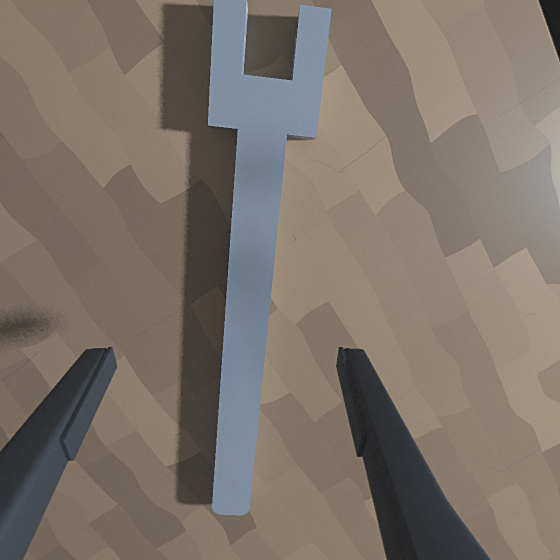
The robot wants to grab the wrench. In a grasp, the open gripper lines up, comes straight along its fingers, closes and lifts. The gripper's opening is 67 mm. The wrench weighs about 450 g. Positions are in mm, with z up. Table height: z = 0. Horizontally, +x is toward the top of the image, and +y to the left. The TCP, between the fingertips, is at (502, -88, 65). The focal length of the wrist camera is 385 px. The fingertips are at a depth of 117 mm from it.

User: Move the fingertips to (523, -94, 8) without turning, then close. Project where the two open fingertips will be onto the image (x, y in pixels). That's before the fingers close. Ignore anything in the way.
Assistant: (173, 251) and (329, 252)

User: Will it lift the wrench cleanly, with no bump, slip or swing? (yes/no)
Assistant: yes
